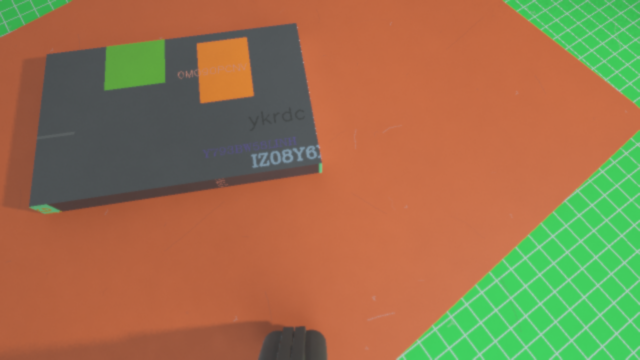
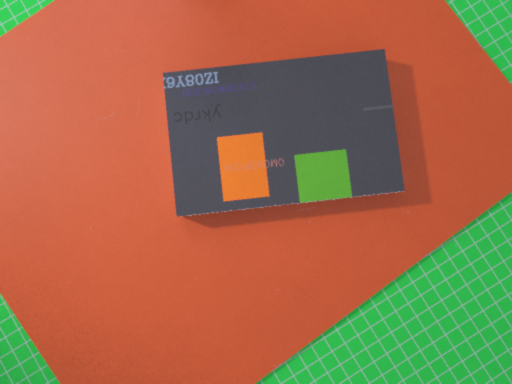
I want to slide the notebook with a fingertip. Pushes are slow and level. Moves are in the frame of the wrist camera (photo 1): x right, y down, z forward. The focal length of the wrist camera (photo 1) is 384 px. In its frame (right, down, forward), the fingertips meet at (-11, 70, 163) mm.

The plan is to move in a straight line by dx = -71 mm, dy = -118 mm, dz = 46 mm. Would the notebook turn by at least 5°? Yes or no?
No

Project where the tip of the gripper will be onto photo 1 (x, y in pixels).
(169, 91)
